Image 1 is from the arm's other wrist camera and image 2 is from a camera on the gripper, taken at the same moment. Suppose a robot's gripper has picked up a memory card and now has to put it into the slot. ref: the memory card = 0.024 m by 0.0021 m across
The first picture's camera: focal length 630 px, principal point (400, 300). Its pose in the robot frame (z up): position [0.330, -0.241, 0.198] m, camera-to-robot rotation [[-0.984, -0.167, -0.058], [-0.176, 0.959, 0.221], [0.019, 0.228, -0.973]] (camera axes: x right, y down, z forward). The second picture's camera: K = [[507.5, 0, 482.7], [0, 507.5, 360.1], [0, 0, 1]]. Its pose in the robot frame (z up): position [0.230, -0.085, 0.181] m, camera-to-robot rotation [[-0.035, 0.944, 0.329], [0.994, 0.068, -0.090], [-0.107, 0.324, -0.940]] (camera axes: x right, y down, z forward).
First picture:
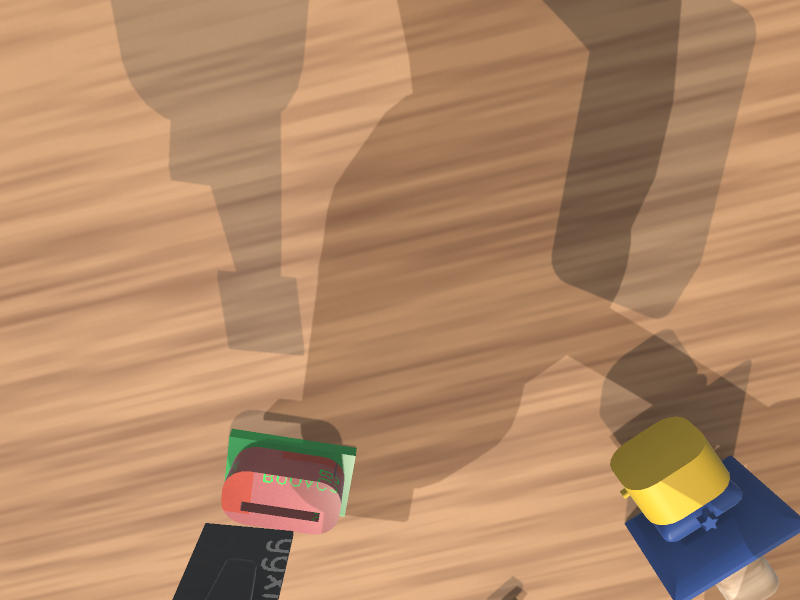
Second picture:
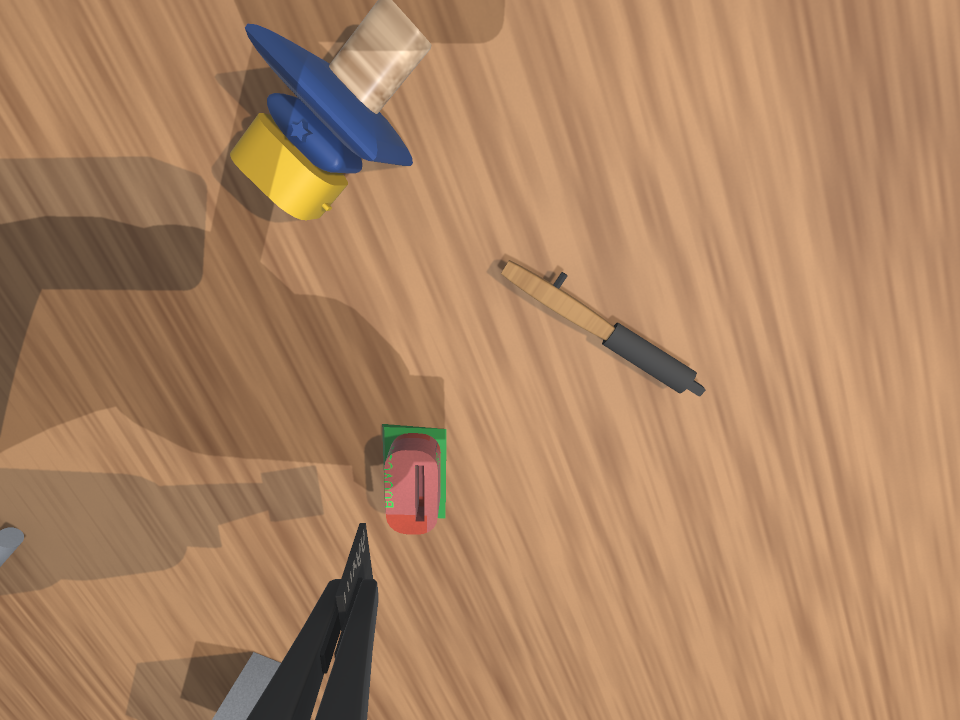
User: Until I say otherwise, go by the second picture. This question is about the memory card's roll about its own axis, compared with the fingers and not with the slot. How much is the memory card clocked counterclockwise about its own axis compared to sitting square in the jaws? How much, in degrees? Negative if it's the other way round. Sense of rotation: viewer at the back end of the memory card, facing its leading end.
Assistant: 2

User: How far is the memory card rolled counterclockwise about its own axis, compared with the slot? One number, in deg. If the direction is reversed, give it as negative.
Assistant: 4

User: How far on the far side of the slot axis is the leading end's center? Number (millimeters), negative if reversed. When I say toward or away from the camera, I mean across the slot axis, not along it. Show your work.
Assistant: The second picture: leading end at (366, 551), slot at (419, 493)
The first picture: leading end at (249, 529), slot at (280, 511)
Let g be the gap along the axis, d the offset away from the second picture's camera, and s the offset to the right in the second picture
s ≈ -13.3 mm
In the second picture it looks 21.9 mm out along the axis: 0.57 g + 0.82 d + 0.05 s = 21.9
In the first picture it looks 6.2 mm out along the axis: 0.63 g - 0.1 d + 0.77 s = 6.2
Solving: g = 27.4 mm, d = 8.4 mm
Answer: 8.4

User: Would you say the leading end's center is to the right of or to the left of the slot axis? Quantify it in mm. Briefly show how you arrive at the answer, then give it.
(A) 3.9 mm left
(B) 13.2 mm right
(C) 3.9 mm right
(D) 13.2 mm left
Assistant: Leading end at (366, 551), slot at (419, 493)
Gap along the axis ≈ 27.5 mm
Pushed straight in, it lands at (381, 503)
Its miss has a component of 34.0 px left
Scale that way ≈ 2.57 px/mm
Offset = 34.0 / 2.57 = 13.2 mm
Answer: D

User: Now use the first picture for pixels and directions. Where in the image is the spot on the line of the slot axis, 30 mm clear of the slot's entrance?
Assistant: (260, 581)

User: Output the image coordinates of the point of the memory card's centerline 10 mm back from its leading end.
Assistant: (240, 556)

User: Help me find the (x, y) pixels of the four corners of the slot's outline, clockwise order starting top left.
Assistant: (241, 501), (319, 513), (318, 522), (240, 510)

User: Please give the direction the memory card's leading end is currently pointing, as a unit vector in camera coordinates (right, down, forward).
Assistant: [0.00, -0.35, 0.94]

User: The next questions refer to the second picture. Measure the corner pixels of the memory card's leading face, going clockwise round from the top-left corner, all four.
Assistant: (359, 522), (365, 522), (373, 579), (367, 580)

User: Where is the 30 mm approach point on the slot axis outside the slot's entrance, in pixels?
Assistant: (409, 545)

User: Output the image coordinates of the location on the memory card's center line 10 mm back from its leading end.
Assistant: (360, 573)

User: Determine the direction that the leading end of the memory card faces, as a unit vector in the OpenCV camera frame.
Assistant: [-0.02, -0.33, 0.94]

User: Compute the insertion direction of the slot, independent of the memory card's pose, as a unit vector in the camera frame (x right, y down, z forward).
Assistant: [0.00, -0.33, 0.94]

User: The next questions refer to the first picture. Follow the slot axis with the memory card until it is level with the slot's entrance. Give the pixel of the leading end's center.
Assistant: (269, 470)

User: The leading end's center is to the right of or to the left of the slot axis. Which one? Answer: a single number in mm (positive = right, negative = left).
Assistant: -7.0
